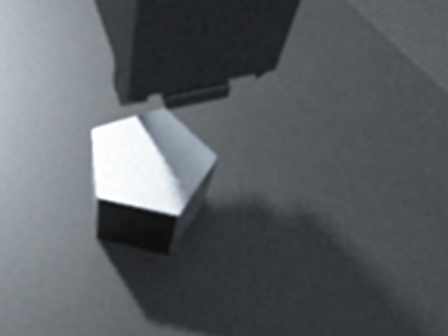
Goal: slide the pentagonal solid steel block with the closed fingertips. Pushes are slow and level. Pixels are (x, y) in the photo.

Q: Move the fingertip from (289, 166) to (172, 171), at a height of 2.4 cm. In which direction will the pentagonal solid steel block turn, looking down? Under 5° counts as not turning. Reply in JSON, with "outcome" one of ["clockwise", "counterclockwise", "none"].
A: {"outcome": "none"}

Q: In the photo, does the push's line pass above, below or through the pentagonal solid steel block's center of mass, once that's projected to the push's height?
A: Through it

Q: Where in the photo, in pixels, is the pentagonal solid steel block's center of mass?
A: (146, 183)

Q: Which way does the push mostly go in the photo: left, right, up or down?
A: left
